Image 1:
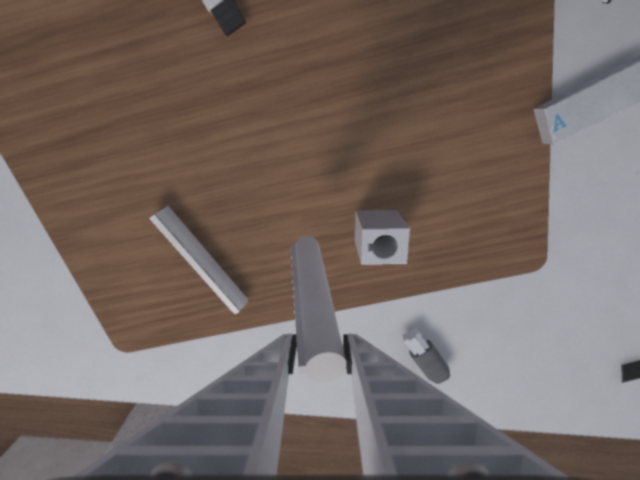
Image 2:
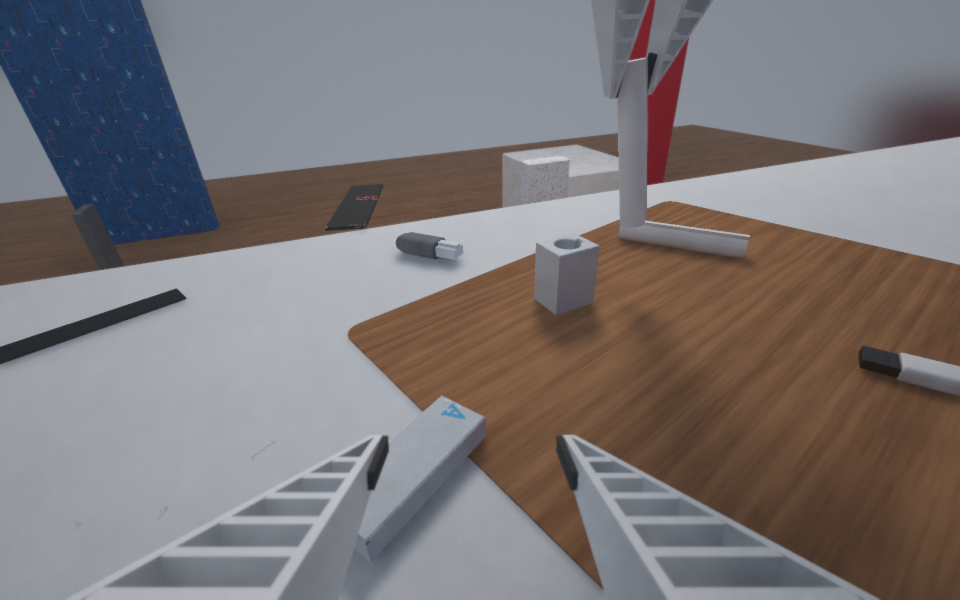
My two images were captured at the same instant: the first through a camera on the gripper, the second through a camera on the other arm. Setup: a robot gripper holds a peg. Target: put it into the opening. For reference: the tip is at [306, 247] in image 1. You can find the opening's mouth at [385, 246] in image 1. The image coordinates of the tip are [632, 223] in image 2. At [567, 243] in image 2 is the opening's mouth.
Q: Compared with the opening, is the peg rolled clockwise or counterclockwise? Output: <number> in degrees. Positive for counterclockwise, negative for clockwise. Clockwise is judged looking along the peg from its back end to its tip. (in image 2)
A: -1
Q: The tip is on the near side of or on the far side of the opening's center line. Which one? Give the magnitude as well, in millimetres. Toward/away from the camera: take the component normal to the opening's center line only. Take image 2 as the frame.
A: Far side, 27 mm
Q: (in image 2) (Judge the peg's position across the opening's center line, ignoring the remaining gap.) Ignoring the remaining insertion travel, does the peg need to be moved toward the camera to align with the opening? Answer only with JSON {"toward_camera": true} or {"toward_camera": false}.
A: {"toward_camera": true}
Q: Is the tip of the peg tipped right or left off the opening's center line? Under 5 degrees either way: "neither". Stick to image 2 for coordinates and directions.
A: Right
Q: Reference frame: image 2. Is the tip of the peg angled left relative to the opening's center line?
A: No
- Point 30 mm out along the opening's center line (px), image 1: [397, 273]
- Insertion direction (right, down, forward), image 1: [0.00, -0.37, 0.93]
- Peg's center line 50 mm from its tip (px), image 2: [631, 126]
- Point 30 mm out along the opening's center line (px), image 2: [571, 185]
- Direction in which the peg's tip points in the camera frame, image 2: [0.18, 0.86, 0.47]
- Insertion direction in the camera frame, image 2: [0.04, 0.86, 0.51]
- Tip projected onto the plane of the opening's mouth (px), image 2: [631, 229]
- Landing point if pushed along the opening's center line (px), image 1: [307, 244]
